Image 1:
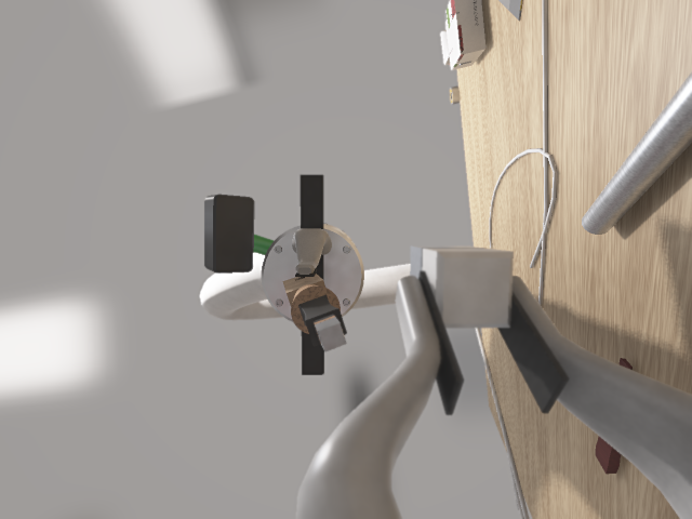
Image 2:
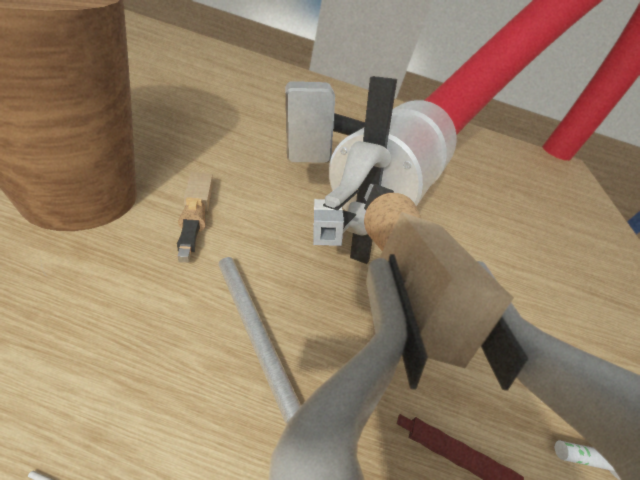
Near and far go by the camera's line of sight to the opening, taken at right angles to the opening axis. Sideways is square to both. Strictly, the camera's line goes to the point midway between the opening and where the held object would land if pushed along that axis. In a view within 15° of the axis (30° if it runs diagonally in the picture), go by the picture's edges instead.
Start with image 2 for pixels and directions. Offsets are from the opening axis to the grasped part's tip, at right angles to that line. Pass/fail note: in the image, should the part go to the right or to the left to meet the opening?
To the left
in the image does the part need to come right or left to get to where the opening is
left
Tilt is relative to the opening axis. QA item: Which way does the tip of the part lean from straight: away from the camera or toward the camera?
The tip leans 11° away from the camera.
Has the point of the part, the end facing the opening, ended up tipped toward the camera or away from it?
Away from it
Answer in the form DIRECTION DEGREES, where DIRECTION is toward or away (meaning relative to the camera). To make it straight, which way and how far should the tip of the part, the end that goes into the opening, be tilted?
toward 11
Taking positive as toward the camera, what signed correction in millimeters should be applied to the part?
-21.9 mm
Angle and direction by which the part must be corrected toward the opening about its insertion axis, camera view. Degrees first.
18° counterclockwise
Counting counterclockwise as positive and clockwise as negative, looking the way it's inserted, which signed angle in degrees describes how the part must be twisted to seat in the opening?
18°
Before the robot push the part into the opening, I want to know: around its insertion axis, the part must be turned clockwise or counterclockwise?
Counterclockwise
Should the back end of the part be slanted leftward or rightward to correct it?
It should be slanted leftward.
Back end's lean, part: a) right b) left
a
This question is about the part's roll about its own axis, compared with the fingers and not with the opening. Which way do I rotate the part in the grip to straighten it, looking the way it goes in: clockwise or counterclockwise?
counterclockwise
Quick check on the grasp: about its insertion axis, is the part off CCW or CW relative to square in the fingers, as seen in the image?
CW
